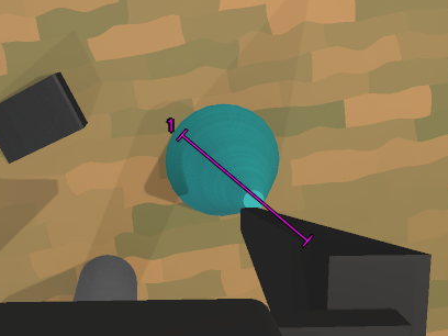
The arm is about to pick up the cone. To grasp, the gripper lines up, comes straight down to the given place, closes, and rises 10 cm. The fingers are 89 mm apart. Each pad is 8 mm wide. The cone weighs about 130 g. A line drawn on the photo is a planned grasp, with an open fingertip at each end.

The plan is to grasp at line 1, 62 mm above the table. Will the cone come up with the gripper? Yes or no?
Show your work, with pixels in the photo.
Open fingertips: (182, 135) and (307, 240)
Way in: clear.
The fingers overlap it by 19 mm from their tips.
Width at the pads: 24 mm
Once gripped, the pads press on it about 20° from head-on.
Weight: about 130 g
Center of mass: (229, 169), 0 mm horizontally from the middle of where it's gripped
The pads can hold that.
Answer: Yes
